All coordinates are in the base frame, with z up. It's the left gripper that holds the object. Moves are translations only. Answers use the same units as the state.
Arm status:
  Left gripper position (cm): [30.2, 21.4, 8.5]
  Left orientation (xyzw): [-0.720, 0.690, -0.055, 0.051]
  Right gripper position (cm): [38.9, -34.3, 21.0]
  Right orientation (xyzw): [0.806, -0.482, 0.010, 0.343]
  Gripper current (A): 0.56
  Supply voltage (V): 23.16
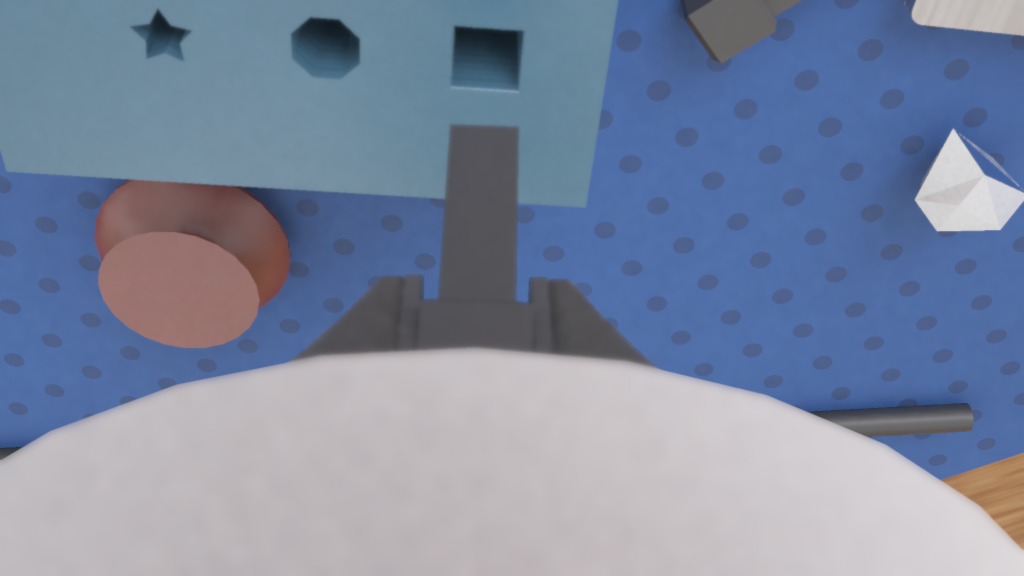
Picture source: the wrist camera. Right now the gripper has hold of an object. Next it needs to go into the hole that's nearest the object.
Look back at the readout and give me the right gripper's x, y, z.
[38.9, -34.3, 21.0]

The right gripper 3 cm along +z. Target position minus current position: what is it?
[0.0, 0.0, 3.0]

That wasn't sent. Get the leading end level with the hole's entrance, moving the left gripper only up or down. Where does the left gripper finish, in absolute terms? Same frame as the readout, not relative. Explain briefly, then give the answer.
Now at [30.2, 21.4, 8.5]
Move by [0.0, 0.0, -2.0]
x: 30.2 + 0.0 = 30.2
y: 21.4 + 0.0 = 21.4
z: 8.5 - 2.0 = 6.5
Final answer: [30.2, 21.4, 6.5]
